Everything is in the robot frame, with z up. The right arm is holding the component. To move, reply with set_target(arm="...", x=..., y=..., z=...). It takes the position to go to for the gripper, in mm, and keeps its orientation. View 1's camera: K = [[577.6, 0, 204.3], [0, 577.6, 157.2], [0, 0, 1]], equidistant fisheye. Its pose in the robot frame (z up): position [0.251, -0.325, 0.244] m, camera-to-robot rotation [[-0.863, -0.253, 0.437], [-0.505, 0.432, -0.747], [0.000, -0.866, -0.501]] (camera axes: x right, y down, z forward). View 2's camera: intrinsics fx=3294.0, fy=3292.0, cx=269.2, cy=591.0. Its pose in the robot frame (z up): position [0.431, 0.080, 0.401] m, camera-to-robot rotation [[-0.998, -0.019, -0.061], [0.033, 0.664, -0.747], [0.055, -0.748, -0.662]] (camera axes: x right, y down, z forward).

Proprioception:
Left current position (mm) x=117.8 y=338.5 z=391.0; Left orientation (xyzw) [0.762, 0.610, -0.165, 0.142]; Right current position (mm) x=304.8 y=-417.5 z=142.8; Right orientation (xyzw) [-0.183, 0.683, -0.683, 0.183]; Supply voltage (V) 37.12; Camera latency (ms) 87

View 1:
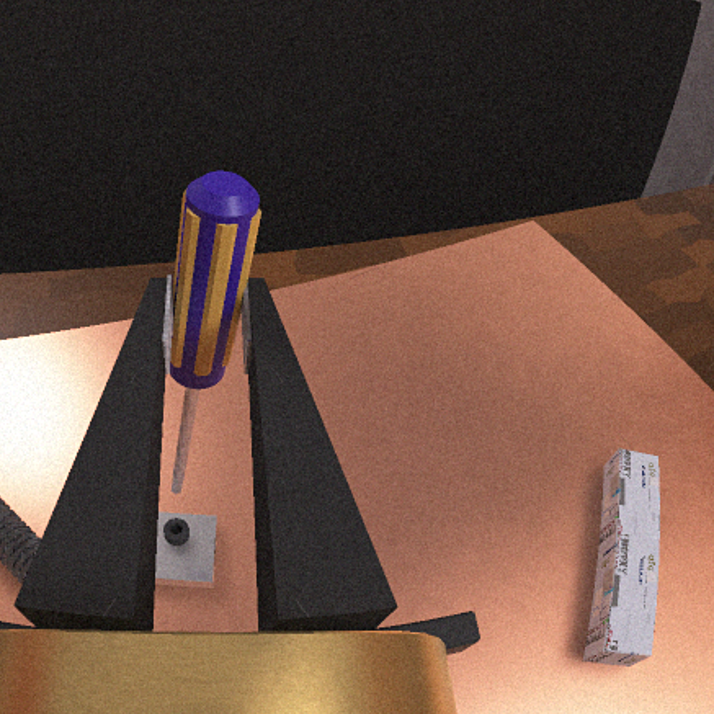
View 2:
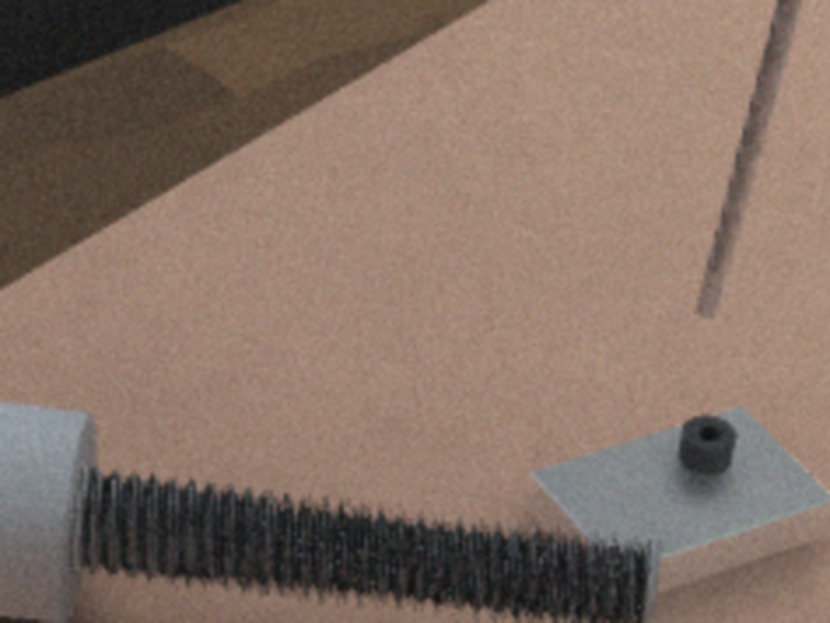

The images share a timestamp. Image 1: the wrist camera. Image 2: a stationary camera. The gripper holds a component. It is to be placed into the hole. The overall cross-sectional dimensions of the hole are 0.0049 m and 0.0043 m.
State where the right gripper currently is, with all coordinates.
x=304.8 y=-417.5 z=142.8
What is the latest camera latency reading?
87 ms
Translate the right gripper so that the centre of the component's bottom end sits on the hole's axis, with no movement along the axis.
set_target(arm="right", x=301.6, y=-410.9, z=142.8)
